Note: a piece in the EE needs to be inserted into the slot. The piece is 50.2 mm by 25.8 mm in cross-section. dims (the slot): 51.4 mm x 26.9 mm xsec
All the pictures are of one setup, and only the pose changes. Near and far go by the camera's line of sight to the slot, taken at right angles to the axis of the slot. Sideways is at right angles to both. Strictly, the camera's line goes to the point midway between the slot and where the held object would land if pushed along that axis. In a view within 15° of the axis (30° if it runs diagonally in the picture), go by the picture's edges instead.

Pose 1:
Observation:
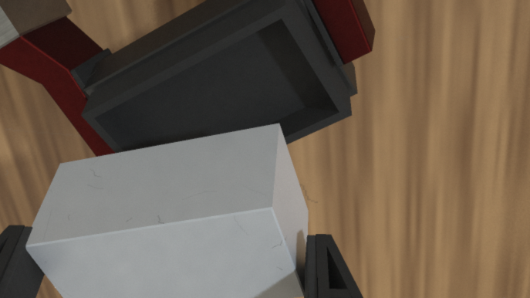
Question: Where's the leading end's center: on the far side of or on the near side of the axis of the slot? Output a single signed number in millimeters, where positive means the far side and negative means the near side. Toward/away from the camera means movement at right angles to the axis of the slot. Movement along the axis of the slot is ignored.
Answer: 10.0
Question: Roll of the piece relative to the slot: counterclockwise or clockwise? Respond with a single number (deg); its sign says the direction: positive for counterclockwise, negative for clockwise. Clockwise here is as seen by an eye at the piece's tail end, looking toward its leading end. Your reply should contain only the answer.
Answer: -15
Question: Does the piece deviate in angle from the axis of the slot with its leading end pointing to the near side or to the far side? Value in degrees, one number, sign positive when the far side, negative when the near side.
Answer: -3
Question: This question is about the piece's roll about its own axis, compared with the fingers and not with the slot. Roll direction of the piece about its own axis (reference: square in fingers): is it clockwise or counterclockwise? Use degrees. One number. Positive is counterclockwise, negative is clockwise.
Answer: 16
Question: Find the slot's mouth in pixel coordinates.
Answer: (215, 115)

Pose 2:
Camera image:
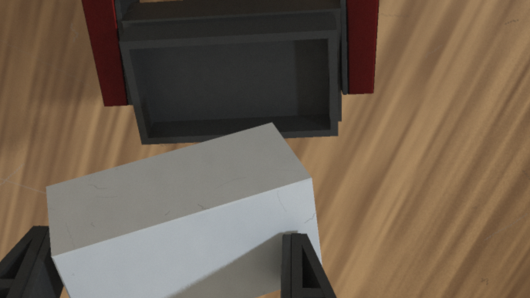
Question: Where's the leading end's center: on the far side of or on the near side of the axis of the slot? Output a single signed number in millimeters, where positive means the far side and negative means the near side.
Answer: 10.0
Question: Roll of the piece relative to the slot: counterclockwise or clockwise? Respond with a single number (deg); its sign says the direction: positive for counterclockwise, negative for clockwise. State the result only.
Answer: 3
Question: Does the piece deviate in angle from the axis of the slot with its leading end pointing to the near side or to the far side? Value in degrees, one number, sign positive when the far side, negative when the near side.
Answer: 8
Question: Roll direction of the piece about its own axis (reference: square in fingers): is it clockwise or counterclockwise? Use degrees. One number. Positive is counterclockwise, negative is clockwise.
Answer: 9
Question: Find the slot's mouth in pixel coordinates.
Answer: (233, 91)

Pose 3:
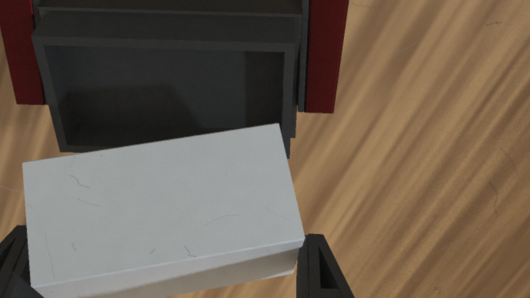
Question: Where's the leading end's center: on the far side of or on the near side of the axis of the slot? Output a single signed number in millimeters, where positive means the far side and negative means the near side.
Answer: 6.1
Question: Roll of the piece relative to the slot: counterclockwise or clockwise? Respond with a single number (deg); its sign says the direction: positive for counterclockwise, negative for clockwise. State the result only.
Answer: 0
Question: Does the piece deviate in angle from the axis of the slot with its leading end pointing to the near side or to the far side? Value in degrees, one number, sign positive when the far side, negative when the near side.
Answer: -23
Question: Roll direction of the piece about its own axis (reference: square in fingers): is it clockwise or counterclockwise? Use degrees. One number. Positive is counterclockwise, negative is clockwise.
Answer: -3
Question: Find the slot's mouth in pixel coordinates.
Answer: (169, 101)

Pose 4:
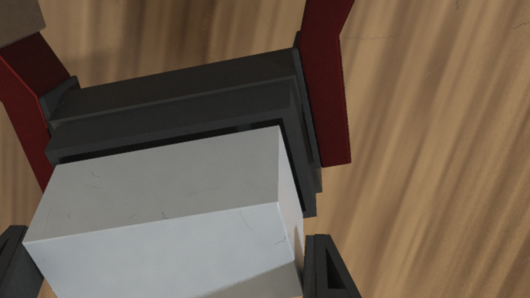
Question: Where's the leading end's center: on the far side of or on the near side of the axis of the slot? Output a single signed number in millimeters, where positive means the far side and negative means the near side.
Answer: -0.3
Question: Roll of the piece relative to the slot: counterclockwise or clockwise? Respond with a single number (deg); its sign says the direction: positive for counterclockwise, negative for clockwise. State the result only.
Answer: 0
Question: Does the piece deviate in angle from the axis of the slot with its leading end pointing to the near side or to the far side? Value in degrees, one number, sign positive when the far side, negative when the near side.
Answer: 0
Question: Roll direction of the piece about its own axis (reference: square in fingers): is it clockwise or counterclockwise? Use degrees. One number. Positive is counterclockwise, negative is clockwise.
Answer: 14
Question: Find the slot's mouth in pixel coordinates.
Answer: (185, 185)

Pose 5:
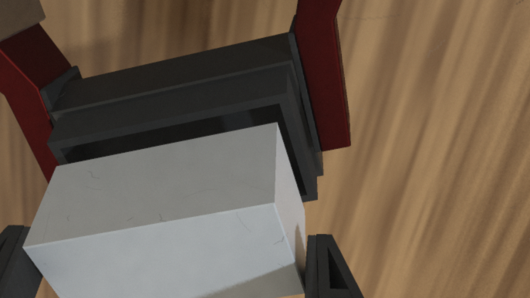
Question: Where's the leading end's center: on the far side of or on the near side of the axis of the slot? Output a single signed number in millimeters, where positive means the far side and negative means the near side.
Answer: 0.0
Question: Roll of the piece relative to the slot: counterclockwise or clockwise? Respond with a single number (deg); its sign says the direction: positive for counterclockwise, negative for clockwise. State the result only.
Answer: 0
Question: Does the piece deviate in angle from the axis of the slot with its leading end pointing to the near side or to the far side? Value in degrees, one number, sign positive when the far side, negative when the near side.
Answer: 0
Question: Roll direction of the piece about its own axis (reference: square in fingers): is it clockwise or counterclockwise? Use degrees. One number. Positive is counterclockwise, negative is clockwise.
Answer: 16
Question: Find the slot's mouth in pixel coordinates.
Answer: (186, 172)

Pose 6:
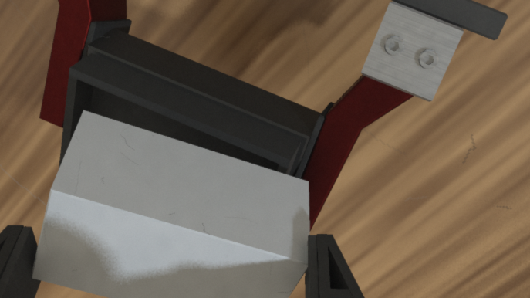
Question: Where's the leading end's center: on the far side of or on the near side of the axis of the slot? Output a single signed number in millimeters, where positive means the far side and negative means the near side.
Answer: -6.2
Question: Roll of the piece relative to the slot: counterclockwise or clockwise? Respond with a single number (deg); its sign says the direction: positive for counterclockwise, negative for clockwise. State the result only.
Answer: -6
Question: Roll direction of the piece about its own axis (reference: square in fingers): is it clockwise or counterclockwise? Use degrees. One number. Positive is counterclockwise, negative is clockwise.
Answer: -20
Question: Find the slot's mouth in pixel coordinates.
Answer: (166, 167)

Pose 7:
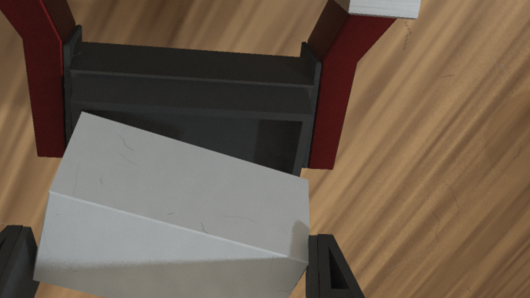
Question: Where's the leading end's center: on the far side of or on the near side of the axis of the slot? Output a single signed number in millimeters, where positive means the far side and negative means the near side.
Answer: -3.6
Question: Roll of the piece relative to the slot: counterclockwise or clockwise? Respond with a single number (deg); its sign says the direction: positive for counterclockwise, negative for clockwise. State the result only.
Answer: -13
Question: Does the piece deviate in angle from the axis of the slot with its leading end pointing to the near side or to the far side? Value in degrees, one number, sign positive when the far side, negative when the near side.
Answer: 0
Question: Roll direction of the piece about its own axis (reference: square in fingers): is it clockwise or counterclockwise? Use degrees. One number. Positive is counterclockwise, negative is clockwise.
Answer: -19
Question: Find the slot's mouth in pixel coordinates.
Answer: (191, 159)

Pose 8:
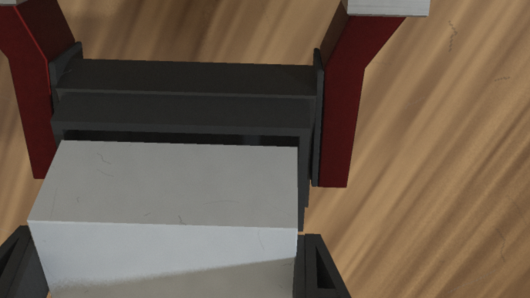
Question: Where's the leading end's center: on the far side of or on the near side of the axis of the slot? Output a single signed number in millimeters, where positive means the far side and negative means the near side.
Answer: 0.0
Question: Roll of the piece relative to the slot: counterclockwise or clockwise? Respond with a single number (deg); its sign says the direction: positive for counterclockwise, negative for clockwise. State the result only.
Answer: 0
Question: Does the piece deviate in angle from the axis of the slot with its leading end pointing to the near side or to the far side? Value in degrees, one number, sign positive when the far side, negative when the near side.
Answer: 0
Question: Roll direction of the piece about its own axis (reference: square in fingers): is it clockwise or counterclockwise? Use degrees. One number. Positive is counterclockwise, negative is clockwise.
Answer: 0
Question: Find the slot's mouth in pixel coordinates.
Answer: (185, 180)
